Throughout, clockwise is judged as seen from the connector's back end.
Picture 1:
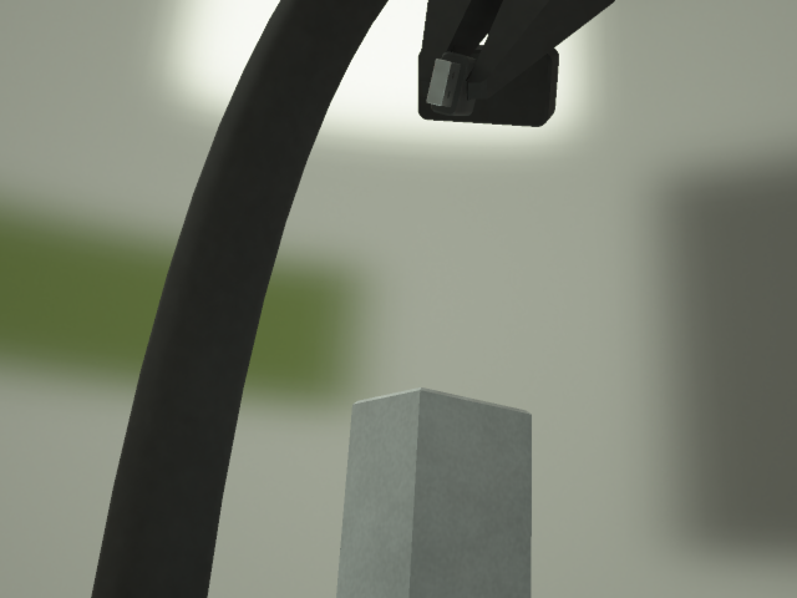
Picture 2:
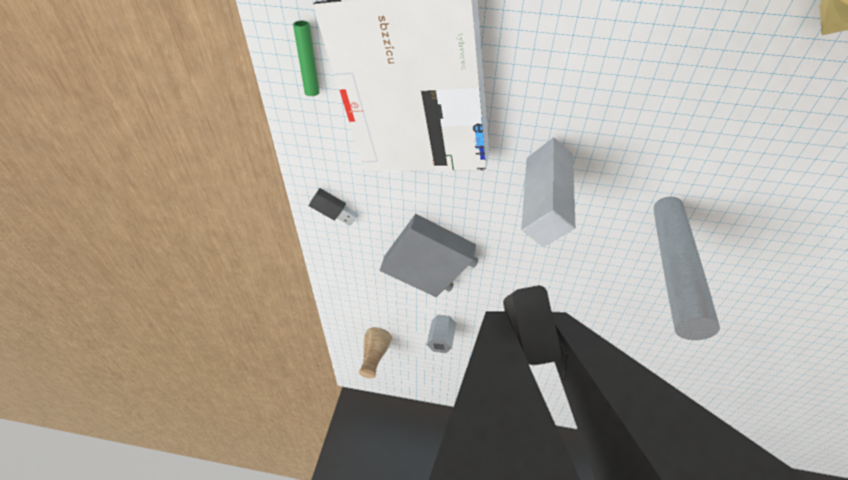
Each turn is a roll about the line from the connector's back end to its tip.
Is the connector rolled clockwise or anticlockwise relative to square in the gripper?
Anticlockwise
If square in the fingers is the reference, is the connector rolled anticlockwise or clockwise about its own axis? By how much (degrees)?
Anticlockwise, 11°
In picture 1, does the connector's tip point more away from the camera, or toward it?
Toward
